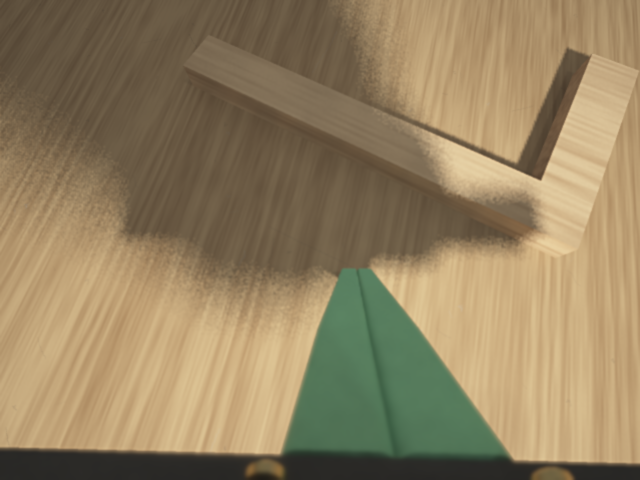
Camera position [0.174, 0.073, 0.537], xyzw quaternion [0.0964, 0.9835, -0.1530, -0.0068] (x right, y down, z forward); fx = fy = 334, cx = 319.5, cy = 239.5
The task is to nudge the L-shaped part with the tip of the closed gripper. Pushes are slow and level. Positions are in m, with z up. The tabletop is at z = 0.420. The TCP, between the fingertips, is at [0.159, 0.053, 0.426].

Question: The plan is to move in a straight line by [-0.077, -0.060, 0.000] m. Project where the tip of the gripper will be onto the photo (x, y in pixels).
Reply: [512, 96]

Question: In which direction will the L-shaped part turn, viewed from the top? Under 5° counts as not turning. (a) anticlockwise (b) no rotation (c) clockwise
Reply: a
